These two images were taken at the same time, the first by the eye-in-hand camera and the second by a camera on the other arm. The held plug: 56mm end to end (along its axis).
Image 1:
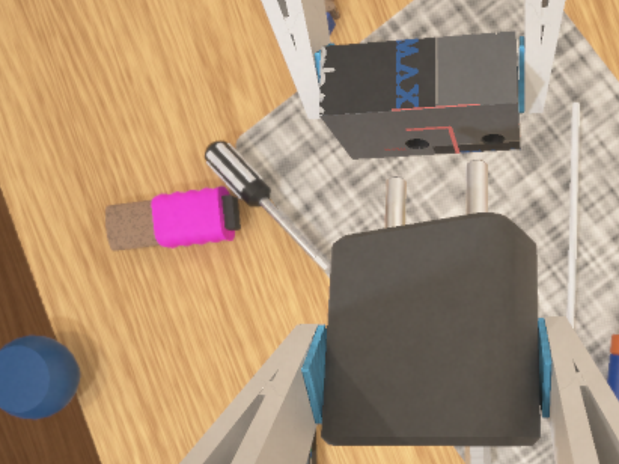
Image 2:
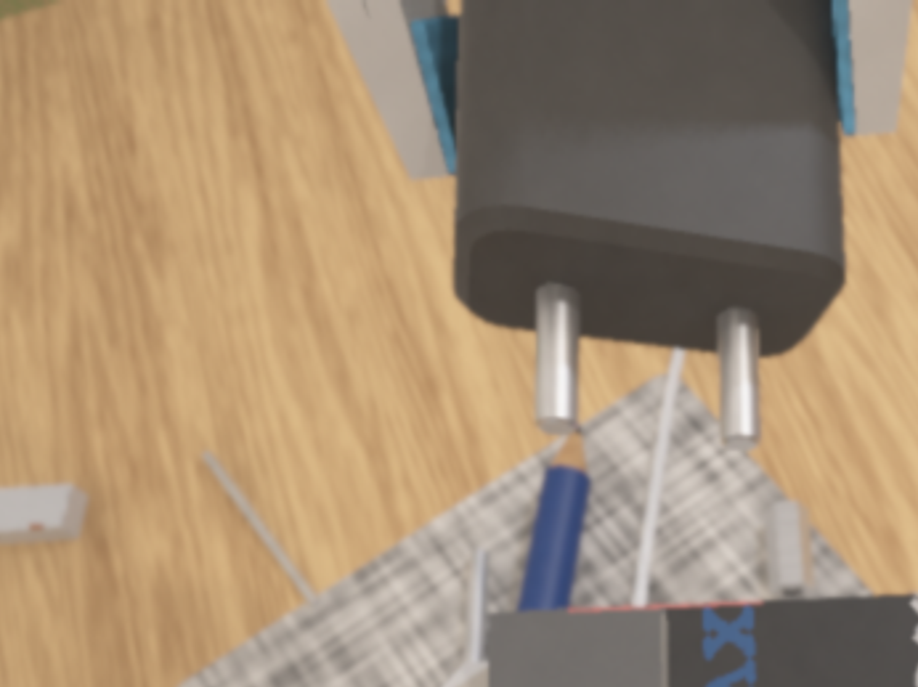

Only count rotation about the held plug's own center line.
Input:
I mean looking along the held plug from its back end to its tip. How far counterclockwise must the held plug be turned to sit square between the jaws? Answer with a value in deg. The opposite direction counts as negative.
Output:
-23
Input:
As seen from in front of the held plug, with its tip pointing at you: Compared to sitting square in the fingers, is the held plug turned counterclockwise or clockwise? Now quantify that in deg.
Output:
23° clockwise
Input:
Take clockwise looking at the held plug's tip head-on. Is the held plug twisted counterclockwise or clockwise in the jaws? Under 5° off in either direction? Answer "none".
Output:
clockwise
